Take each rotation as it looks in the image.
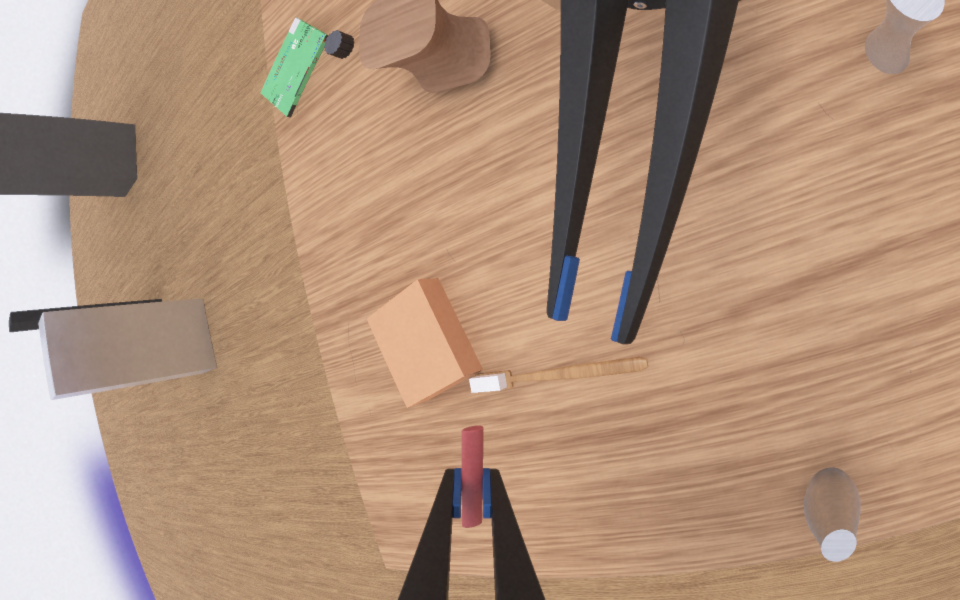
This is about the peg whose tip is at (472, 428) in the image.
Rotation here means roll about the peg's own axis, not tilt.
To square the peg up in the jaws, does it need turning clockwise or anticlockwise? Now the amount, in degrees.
Clockwise, 25°
